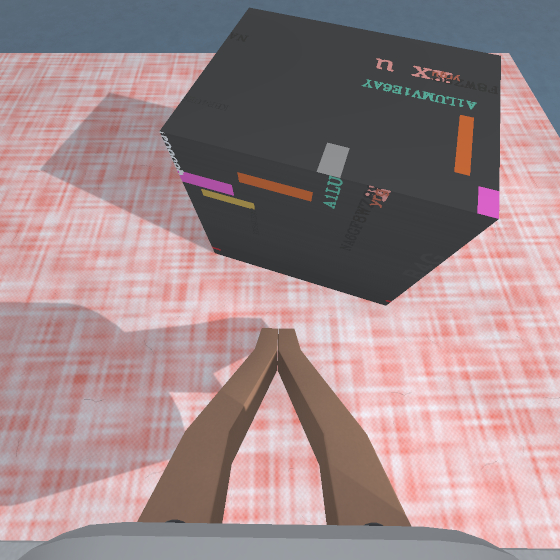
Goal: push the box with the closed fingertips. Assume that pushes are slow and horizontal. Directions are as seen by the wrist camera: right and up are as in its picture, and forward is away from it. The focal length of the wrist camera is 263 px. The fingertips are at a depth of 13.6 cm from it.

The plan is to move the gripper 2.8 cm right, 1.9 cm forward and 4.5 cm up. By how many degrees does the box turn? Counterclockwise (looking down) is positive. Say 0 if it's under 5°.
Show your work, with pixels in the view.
The push goes from (277, 338) to (326, 255).
In the view, it goes mostly up.
The center of mass is at (326, 176). Projected to the push's height, it's at (317, 216).
The push's line passes right of the center of mass.
Pushing up, right of the center of mass, turns it counterclockwise.
Answer: 14

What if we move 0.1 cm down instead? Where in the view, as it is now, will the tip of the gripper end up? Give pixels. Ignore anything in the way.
(277, 339)
